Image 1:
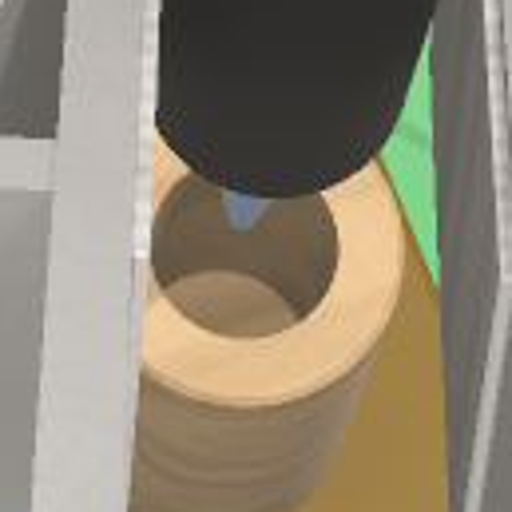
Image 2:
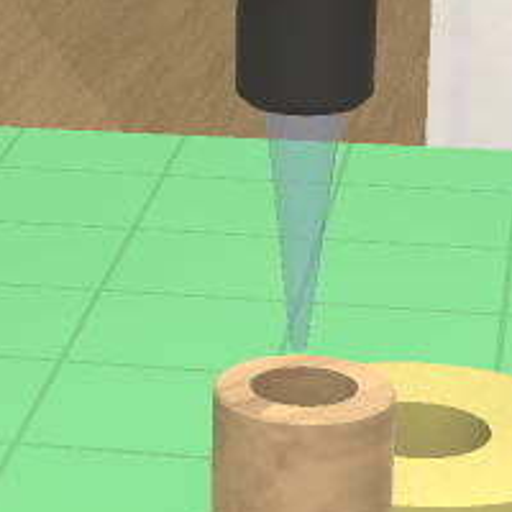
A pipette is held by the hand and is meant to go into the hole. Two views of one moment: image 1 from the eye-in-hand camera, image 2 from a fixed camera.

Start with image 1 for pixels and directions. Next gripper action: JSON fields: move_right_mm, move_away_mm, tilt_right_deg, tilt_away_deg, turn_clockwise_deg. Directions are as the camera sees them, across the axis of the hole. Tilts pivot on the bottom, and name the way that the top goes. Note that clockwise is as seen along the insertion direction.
{"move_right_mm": 0.5, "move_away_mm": -0.6, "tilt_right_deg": 0, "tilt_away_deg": 0, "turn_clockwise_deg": 0}
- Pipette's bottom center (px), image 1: (242, 216)
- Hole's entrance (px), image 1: (244, 246)
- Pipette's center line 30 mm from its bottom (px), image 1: (280, 40)
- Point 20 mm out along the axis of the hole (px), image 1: (268, 140)
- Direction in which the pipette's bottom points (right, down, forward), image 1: [-0.08, 0.34, 0.94]
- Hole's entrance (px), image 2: (304, 386)
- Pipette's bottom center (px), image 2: (298, 349)
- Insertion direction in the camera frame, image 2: [0.02, 0.94, 0.33]
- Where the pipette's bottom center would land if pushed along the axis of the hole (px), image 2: (297, 384)
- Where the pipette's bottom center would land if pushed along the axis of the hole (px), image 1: (238, 234)
